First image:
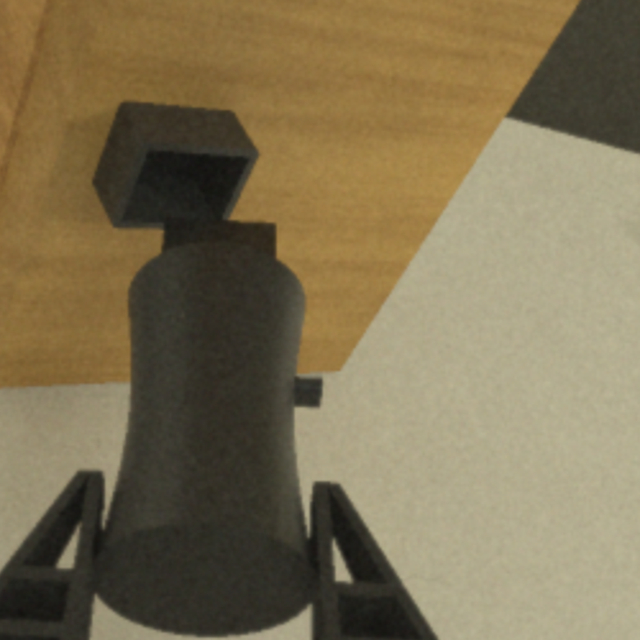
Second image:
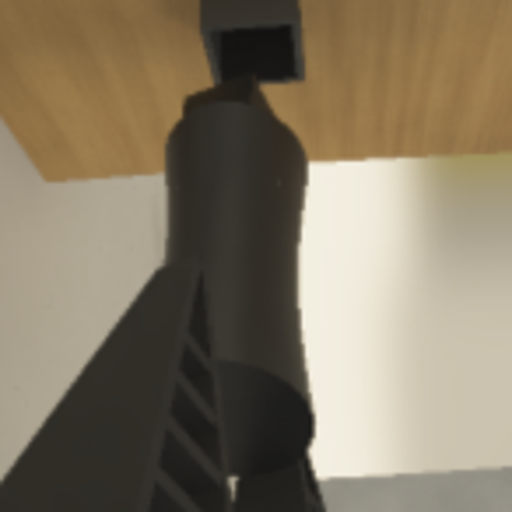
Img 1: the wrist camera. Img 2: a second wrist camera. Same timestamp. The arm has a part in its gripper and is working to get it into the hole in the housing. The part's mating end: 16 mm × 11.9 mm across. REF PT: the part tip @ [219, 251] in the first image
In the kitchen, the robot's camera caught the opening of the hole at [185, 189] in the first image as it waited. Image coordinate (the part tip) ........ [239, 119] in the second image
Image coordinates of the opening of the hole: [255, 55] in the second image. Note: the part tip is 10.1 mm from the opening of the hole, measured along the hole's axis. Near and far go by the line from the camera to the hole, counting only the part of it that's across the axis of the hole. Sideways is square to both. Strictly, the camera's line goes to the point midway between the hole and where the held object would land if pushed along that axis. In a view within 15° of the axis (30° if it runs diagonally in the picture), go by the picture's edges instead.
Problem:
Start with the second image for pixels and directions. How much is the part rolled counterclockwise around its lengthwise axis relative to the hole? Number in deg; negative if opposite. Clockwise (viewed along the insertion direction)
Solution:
19
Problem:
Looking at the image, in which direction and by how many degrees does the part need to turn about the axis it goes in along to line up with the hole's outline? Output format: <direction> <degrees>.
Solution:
clockwise 19
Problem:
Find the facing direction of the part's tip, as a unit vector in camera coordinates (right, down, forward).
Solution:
[0.04, -0.73, 0.68]
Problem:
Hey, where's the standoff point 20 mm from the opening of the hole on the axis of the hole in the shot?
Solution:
[259, 165]
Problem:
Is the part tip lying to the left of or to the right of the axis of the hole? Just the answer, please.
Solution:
Left
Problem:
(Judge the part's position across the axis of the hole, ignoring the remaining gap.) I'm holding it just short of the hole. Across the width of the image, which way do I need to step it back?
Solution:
To the right.
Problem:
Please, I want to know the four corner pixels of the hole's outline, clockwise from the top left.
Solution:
[208, 30], [291, 24], [297, 78], [221, 84]
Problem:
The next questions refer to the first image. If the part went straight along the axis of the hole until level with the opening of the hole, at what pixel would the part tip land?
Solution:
[194, 206]
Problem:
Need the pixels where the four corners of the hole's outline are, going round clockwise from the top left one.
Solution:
[148, 149], [250, 157], [219, 224], [120, 221]
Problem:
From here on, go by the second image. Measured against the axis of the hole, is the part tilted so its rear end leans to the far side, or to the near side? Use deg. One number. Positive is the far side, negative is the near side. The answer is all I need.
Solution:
-25
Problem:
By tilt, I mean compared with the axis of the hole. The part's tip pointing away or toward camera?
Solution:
away
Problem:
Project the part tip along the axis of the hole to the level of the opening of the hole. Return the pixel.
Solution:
[237, 65]
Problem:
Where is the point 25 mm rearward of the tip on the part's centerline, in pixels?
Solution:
[234, 224]
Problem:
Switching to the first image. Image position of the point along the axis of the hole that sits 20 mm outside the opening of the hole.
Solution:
[237, 282]
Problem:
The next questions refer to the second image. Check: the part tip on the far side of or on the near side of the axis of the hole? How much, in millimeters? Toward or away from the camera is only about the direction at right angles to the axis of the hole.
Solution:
3.0 mm to the far side
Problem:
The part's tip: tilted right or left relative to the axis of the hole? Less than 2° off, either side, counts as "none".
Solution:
Right
